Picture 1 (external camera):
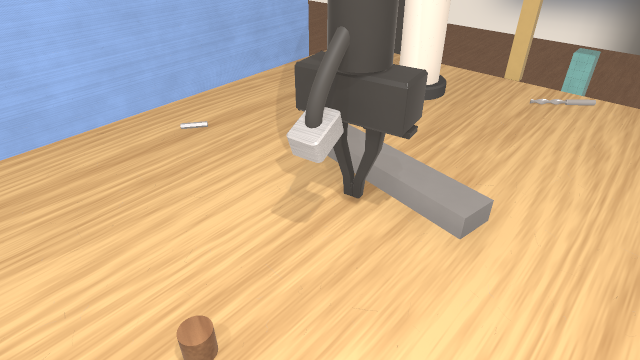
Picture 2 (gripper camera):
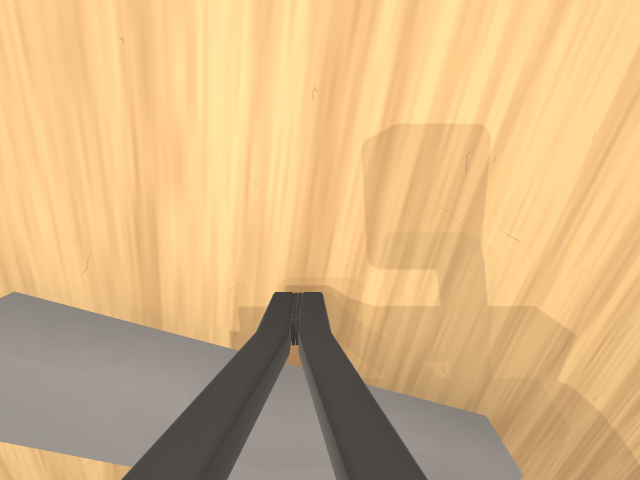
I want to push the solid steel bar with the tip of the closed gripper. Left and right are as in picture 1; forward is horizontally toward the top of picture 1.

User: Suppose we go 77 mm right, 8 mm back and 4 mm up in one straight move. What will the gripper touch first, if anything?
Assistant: The solid steel bar
